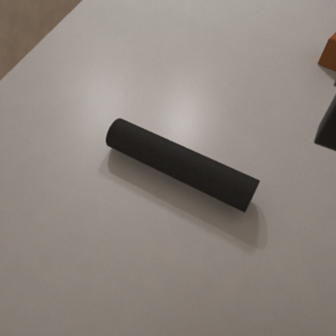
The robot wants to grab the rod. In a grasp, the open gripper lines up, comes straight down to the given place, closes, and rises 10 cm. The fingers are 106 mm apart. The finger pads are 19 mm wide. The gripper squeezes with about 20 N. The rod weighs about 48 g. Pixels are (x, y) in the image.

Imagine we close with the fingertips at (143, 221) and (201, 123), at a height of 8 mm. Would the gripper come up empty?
No.
